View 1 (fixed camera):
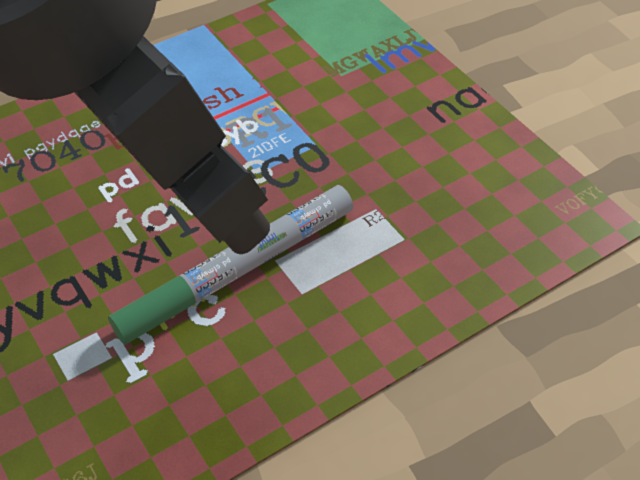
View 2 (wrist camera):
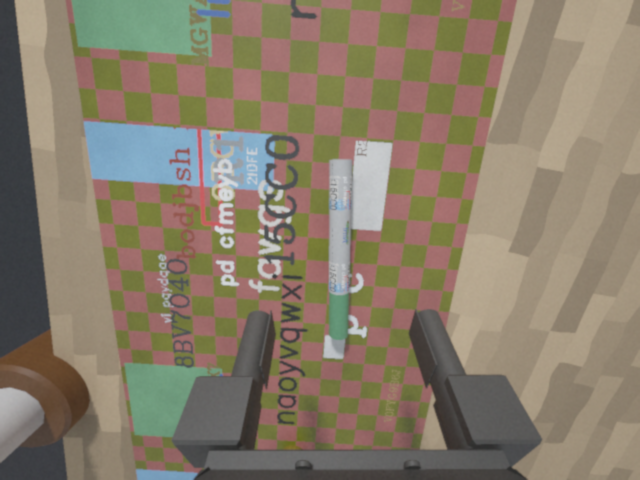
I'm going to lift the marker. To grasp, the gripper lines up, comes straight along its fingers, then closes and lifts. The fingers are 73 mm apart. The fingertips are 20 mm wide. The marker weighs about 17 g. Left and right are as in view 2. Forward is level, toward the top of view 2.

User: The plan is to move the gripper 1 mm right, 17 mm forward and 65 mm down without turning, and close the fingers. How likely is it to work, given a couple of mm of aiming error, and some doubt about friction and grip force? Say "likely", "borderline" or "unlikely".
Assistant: borderline

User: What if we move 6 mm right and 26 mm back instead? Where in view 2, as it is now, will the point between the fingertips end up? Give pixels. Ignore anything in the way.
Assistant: (353, 363)

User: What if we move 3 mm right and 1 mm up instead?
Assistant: (347, 322)

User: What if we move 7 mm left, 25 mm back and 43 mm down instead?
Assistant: (327, 319)

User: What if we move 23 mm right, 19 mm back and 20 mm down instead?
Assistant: (376, 331)
